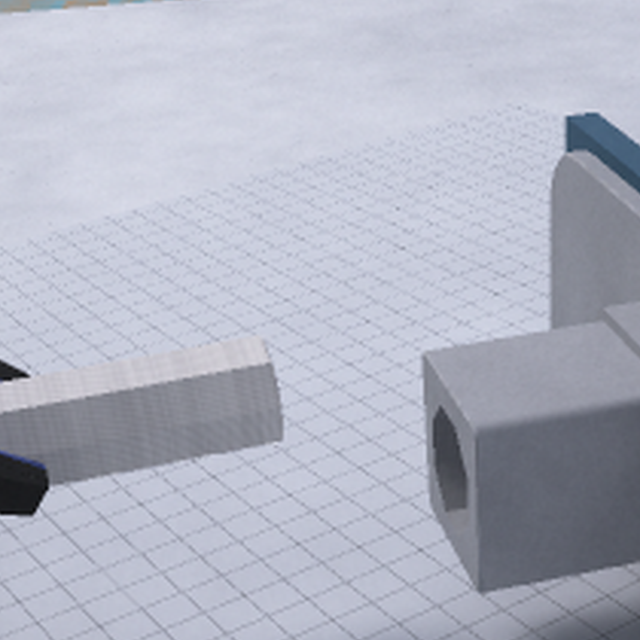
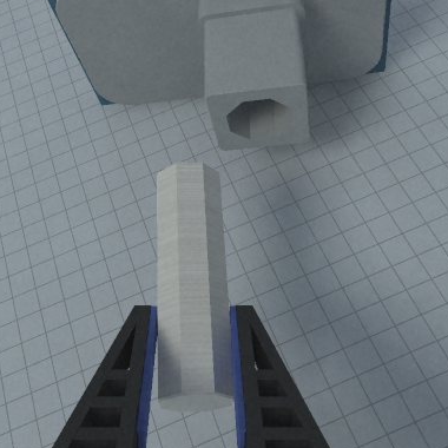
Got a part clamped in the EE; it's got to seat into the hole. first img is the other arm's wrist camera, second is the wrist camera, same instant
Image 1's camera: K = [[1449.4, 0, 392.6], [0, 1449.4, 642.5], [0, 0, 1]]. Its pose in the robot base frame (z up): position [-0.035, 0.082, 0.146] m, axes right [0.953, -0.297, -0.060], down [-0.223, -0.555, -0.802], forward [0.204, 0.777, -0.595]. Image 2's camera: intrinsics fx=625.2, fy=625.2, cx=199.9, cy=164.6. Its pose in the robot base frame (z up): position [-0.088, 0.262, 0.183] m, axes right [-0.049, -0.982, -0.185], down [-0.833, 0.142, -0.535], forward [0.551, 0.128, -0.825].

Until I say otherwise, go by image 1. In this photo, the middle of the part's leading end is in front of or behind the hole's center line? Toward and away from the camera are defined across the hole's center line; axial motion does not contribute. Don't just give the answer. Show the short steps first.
Image 1: tip at (270, 389), hole at (450, 471)
Image 2: tip at (187, 178), hole at (260, 120)
Let g be the gap along the axis, d the offset away from image 1's camera, and s the offset downward in image 1
s ≈ -17.2 mm
In image 1 it looks 25.6 mm out along the axis: 0.97 g + 0.22 d + 0.01 s = 25.6
In image 2 it looks -20.3 mm across the axis (right is positive): -0.84 d + 0.54 s = -20.3
Solving: g = 23.6 mm, d = 13.1 mm
So: Behind
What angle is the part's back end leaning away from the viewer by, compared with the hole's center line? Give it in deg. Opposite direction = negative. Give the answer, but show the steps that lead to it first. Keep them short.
If it were straight, the part would be seen about 83° from end-on
It's seen about 81° from end-on
Its back end leans 83 - 81 = 2° toward the viewer, so its tip points away from the viewer
So: -2
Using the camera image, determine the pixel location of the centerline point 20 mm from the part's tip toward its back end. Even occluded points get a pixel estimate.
(145, 413)
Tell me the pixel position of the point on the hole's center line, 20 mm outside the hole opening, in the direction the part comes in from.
(323, 494)
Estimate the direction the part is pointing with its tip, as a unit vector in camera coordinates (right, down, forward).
[0.96, -0.22, 0.20]
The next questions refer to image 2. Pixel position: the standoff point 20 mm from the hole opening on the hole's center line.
(263, 177)
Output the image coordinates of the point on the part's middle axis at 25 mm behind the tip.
(190, 264)
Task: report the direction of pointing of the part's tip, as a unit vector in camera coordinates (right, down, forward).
[-0.04, -0.83, 0.55]
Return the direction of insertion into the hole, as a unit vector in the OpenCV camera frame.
[0.00, -0.84, 0.54]
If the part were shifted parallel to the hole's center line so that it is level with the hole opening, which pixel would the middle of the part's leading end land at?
(188, 109)
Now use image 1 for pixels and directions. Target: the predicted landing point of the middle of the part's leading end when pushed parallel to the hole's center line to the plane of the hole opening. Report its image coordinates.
(413, 365)
